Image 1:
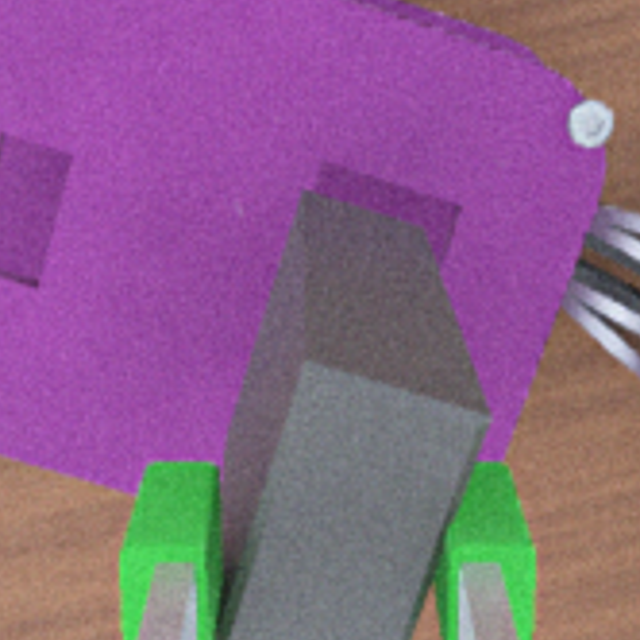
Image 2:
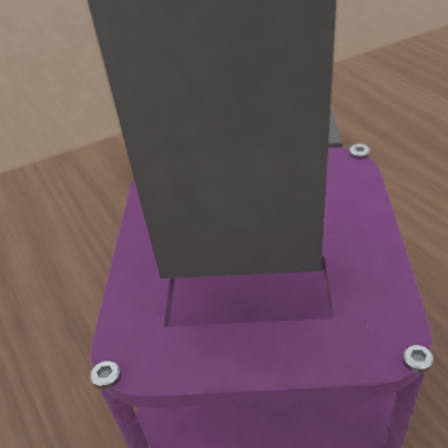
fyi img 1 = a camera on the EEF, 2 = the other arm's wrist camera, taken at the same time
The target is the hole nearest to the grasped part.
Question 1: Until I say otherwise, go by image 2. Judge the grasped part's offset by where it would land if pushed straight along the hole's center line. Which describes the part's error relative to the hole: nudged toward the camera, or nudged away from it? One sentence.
It's nudged away from the camera.

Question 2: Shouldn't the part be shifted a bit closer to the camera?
Yes

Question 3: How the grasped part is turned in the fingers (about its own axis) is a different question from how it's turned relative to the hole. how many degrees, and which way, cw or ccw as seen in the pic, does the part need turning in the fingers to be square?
18° ccw

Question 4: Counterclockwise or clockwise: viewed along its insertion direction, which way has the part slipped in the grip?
It has slipped clockwise in the grip.

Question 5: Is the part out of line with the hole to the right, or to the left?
left

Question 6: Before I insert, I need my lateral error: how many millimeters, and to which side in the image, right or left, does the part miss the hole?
1.0 mm, left

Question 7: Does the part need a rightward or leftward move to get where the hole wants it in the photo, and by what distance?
Rightward, 1.0 mm
